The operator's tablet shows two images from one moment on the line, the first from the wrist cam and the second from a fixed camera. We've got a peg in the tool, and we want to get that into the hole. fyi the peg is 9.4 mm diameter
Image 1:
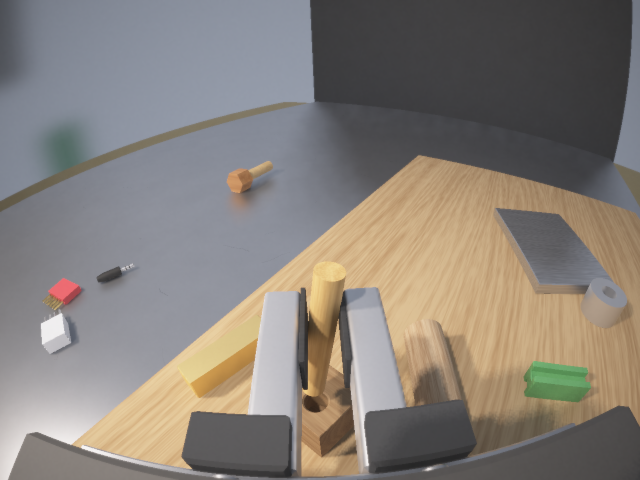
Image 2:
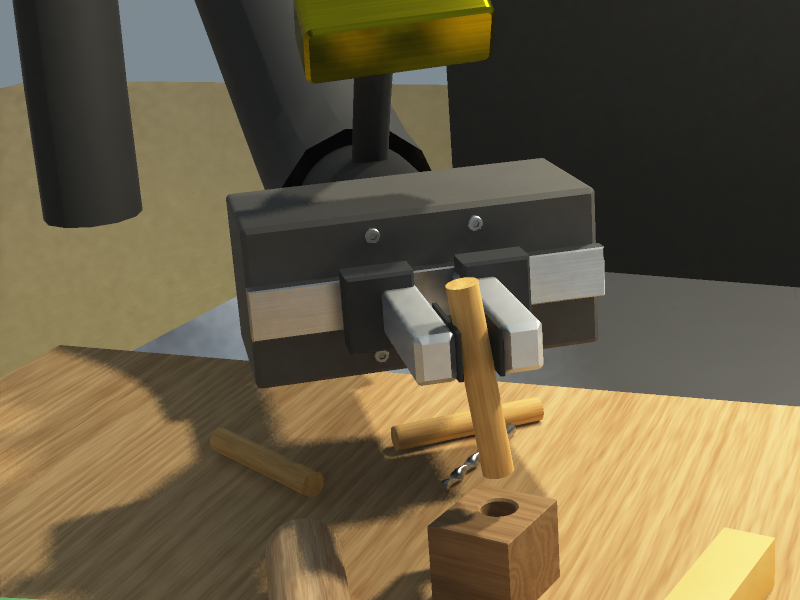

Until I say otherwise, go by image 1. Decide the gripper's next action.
Swing the peg's rear end 7° left, pivoting on its tip. Move the peg 0.5 mm right. Then guide it straight in.
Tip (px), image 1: (313, 386)
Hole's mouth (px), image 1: (316, 401)
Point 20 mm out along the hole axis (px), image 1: (313, 376)
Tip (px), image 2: (498, 471)
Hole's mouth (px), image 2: (498, 507)
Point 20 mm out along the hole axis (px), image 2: (494, 445)
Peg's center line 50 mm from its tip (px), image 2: (468, 315)
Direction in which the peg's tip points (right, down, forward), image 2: [0.20, 0.92, 0.33]
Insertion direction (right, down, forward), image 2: [0.07, 0.95, 0.30]
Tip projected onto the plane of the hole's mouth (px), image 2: (500, 507)
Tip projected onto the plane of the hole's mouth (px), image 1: (314, 400)
